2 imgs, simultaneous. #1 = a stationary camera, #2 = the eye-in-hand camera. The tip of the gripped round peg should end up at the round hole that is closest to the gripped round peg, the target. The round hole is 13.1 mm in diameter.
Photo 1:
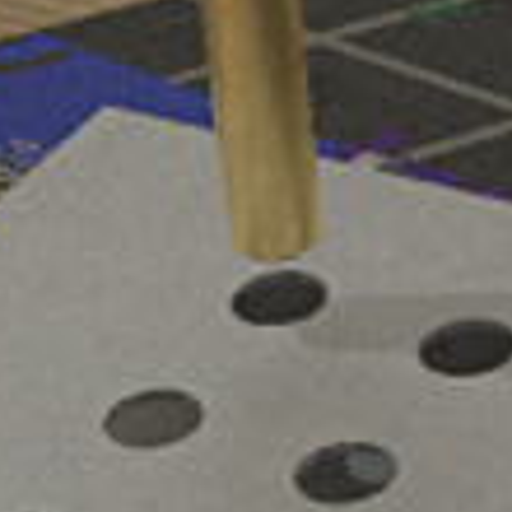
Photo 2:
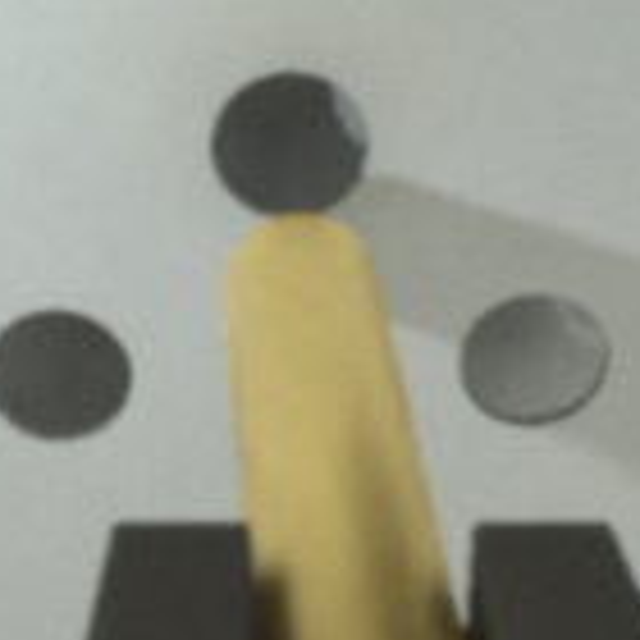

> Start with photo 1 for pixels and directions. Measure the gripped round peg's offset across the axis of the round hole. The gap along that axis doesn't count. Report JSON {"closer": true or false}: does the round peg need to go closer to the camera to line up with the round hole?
{"closer": false}
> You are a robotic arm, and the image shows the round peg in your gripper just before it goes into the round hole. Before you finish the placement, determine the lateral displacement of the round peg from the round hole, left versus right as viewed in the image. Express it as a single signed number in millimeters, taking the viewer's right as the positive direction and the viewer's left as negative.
+0.8 mm
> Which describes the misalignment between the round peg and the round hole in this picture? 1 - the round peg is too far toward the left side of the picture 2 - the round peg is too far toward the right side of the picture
2
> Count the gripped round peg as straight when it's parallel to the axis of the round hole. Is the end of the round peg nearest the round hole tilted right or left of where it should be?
left
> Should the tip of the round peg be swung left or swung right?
It should be swung right.
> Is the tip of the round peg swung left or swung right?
It's swung left.
